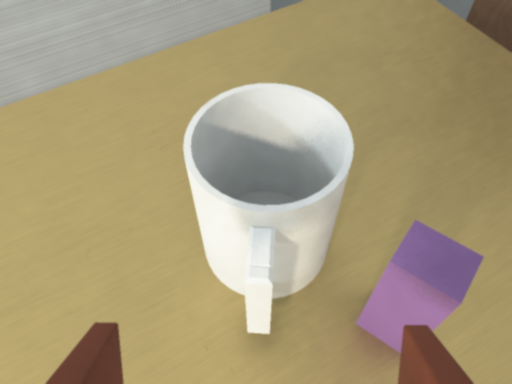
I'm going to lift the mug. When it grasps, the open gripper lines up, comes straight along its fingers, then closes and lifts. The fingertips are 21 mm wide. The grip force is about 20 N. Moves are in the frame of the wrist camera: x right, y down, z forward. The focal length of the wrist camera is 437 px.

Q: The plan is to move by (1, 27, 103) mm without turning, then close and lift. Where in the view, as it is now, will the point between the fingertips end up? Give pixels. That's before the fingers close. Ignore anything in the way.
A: (259, 334)

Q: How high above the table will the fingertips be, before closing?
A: 43 mm

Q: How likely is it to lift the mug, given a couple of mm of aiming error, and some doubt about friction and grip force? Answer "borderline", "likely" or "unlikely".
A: borderline
